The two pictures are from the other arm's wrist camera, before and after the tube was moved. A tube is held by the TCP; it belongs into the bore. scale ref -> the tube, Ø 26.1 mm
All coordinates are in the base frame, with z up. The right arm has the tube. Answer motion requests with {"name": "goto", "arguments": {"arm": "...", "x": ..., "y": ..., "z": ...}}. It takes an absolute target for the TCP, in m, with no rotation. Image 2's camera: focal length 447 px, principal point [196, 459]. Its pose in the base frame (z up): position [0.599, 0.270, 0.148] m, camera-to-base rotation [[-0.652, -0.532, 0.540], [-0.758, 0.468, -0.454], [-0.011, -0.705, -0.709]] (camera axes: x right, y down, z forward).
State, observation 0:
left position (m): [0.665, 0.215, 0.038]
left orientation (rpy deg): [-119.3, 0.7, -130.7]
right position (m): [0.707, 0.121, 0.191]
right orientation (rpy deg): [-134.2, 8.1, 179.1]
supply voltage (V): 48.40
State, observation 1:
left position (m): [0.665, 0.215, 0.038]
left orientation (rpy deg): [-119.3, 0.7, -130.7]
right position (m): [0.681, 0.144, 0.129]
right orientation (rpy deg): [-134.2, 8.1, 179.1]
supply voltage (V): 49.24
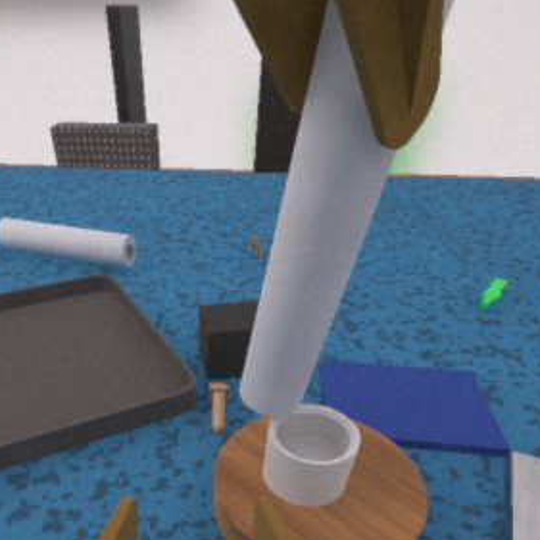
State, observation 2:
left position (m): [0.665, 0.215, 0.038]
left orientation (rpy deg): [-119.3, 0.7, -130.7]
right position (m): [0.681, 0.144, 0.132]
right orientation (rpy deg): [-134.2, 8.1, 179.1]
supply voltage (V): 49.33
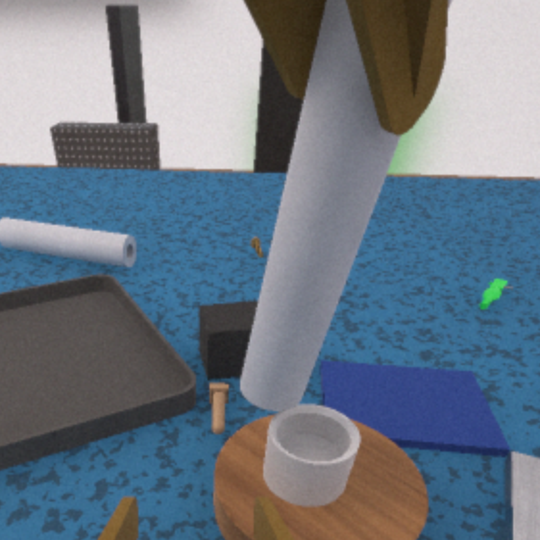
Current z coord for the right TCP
0.132
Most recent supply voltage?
49.33 V
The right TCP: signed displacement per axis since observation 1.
[0.000, 0.000, 0.003]
